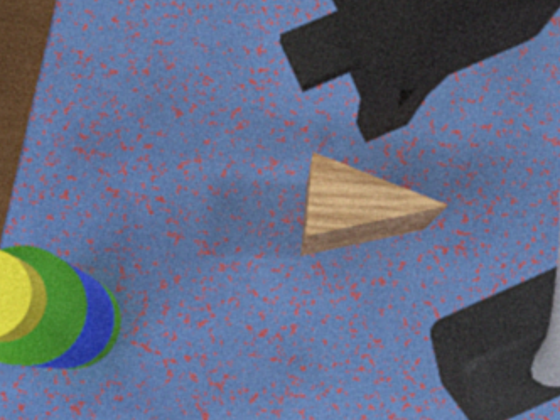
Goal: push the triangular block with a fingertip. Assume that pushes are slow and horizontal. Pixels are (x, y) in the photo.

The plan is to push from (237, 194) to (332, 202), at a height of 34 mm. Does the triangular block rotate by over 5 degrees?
No.
